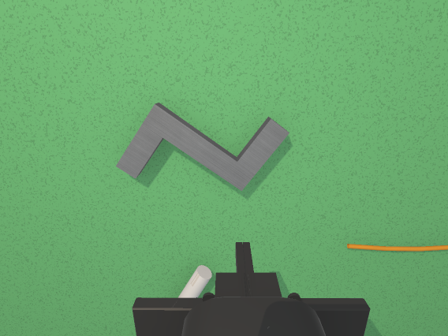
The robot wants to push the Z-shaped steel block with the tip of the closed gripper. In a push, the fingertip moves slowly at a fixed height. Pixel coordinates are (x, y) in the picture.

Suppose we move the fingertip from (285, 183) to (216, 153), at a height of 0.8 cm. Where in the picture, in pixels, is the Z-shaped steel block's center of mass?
(201, 147)

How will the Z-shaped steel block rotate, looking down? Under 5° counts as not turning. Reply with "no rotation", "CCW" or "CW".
no rotation
